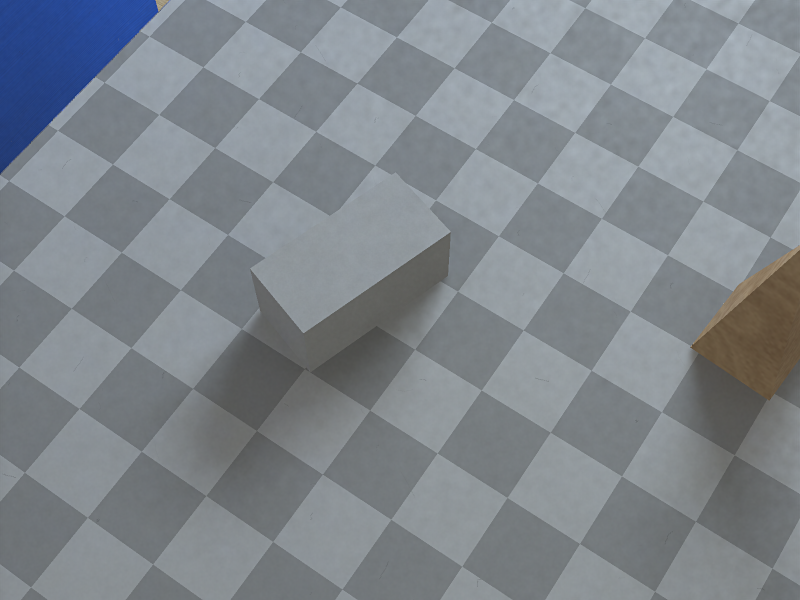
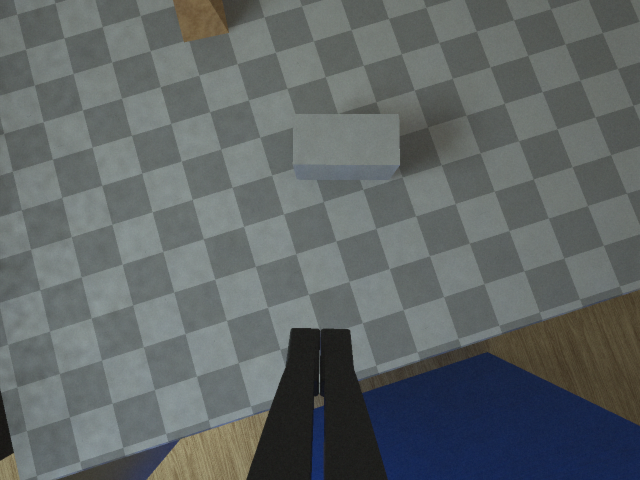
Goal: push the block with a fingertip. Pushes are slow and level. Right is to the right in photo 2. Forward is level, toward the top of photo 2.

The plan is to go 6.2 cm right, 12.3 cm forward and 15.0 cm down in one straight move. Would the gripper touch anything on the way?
Yes.
